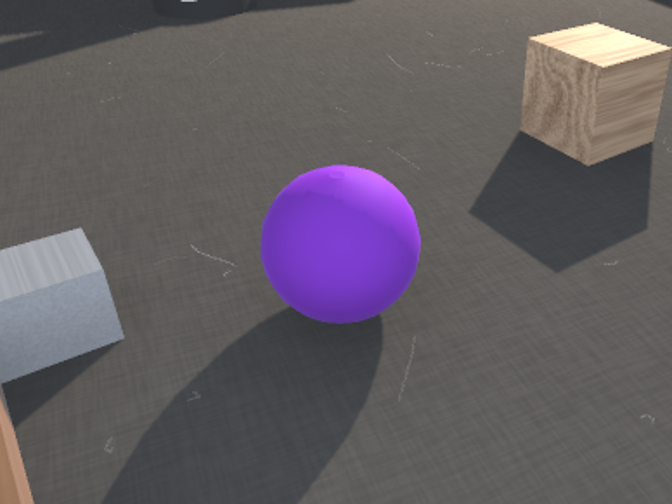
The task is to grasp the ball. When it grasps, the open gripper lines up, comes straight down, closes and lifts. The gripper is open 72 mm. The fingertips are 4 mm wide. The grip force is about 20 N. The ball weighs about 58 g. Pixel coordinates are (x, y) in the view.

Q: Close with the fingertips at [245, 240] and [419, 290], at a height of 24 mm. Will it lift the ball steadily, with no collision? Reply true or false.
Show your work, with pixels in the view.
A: Way in: clear.
The fingers overlap it by 32 mm from their tips.
Width at the pads: 55 mm
Once gripped, the pads press on it about 20° from head-on.
Weight: about 58 g
Center of mass: [341, 244], 8 mm horizontally from the middle of where it's gripped
The pads can hold that.
Answer: true
